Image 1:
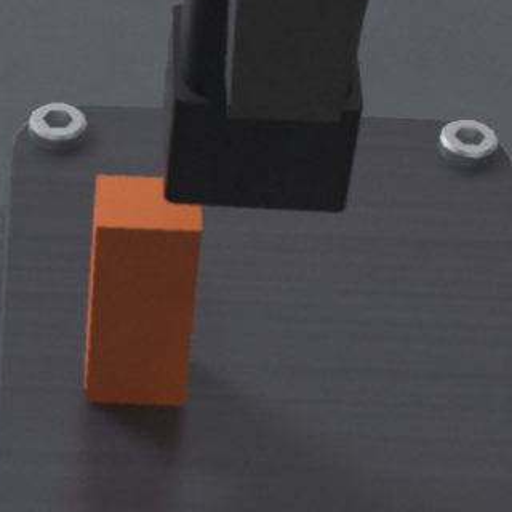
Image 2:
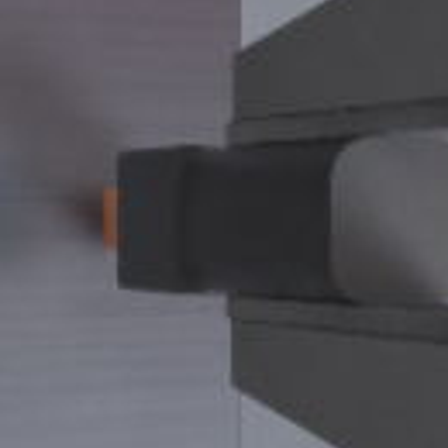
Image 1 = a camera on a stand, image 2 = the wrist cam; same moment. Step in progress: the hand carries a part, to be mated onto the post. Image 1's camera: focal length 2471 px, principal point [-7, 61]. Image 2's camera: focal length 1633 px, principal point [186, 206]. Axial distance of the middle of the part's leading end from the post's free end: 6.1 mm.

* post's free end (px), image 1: [148, 202]
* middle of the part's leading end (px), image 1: [251, 159]
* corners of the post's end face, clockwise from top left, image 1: [96, 175], [199, 179], [201, 230], [96, 226]
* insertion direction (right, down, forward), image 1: [-0.02, 0.77, 0.63]
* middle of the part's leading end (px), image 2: [190, 220]
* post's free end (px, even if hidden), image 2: [240, 220]
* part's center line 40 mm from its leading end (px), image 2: [407, 220]
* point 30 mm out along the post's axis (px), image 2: [396, 220]
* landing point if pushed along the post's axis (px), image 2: [163, 220]
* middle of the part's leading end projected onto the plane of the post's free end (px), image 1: [246, 206]
